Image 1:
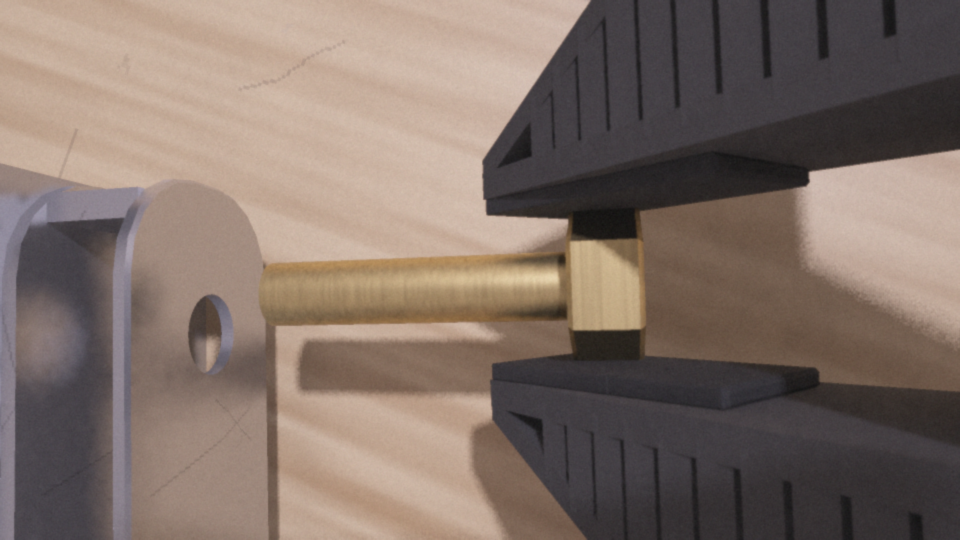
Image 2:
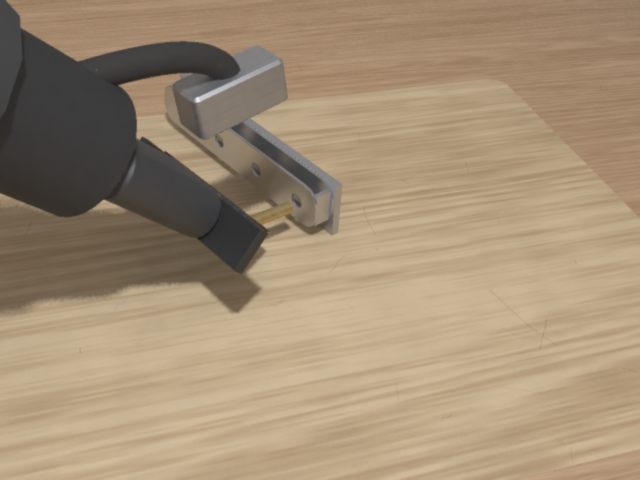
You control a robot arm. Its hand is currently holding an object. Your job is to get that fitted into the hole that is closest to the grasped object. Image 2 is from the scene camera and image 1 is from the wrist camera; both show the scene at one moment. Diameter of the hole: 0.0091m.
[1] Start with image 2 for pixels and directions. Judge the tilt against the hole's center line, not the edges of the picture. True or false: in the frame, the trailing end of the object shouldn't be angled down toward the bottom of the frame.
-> False

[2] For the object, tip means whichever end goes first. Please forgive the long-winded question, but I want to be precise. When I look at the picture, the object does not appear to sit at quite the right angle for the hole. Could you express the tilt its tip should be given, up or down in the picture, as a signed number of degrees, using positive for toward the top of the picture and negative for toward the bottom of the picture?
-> +2.1°

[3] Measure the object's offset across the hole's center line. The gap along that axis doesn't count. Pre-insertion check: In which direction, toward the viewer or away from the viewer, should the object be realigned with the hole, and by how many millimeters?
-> Away from the viewer, 4.0 mm

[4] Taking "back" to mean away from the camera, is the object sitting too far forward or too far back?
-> too far forward

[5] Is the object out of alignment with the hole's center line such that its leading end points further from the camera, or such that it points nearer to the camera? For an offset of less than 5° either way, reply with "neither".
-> neither

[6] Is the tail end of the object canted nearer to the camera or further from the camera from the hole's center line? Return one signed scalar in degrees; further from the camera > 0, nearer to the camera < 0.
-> -1.0

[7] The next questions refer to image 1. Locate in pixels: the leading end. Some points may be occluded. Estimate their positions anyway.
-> (275, 294)

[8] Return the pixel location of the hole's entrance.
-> (212, 334)

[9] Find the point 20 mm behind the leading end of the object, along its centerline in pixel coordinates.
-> (453, 289)

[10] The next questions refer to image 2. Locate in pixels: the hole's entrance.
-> (296, 200)

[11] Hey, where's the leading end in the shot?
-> (289, 207)

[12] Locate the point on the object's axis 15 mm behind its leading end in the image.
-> (267, 215)

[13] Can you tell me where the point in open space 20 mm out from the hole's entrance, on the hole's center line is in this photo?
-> (268, 213)

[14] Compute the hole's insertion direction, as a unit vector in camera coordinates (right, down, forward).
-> [0.77, -0.36, 0.52]

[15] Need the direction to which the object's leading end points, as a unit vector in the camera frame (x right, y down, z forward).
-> [0.78, -0.33, 0.54]

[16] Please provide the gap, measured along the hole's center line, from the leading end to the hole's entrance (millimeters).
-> 8.4 mm

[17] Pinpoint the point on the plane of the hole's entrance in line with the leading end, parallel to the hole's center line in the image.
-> (301, 202)

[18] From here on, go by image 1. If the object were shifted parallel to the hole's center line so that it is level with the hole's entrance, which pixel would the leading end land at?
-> (204, 297)

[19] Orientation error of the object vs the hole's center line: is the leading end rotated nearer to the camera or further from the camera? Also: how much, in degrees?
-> further, 2.2°

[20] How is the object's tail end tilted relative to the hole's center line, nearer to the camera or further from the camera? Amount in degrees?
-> nearer, 2.2°
